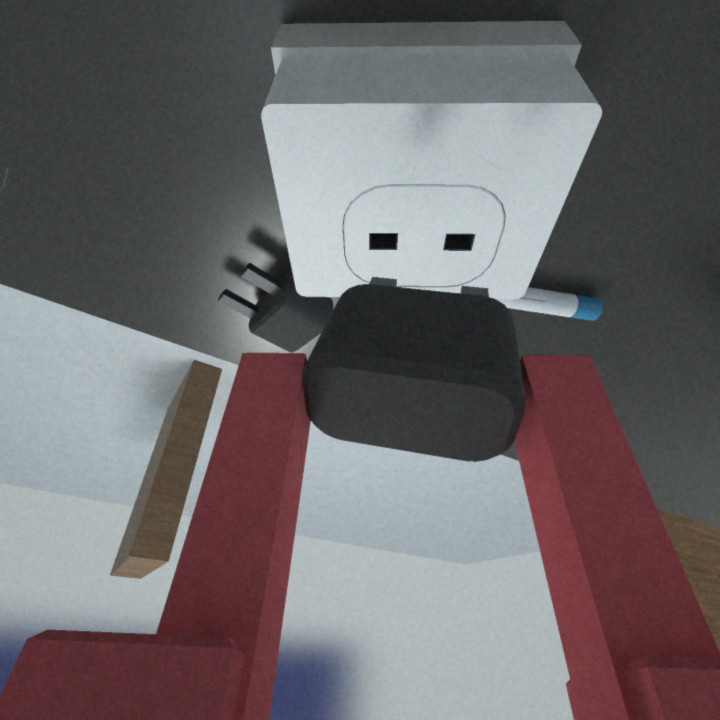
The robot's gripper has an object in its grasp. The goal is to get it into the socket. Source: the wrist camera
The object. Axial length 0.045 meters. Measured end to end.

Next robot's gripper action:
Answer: Tilt the object's back end 7° right and 18° away from the camera, pivoting on its tip. Move the object 1.0 mm left and 5.0 mm away from the camera. Then guide it straight in.
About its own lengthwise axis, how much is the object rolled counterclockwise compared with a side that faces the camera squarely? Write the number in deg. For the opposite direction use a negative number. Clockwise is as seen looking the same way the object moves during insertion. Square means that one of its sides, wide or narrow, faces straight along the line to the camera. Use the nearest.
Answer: +3
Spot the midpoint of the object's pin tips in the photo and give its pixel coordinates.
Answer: (428, 288)
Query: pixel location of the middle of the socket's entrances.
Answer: (421, 242)
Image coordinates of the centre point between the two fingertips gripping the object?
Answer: (410, 372)
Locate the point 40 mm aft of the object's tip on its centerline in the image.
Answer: (408, 396)
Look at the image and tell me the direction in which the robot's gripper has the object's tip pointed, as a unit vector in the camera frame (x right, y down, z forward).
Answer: [0.21, -0.60, 0.77]
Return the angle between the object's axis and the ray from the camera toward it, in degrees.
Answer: 28°
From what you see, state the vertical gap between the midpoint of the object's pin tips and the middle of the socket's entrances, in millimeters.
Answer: 24.1 mm
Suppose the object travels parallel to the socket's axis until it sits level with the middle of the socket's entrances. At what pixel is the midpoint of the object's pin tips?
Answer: (423, 227)
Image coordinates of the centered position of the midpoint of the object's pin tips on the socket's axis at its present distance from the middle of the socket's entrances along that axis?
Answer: (425, 302)
